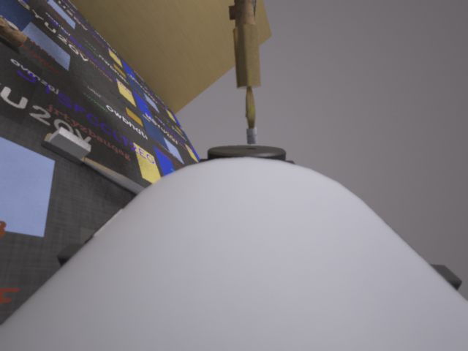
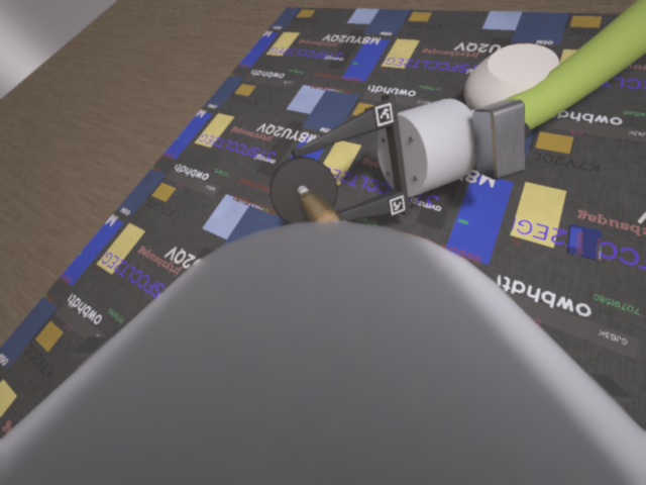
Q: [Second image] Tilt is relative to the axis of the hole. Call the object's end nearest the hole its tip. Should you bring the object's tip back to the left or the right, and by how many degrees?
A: The right, 4.6°
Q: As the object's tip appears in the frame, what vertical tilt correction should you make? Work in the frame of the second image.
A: Tip tilted down
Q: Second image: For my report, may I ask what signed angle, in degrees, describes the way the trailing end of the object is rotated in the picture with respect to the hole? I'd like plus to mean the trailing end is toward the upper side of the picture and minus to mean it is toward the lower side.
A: -4.1°
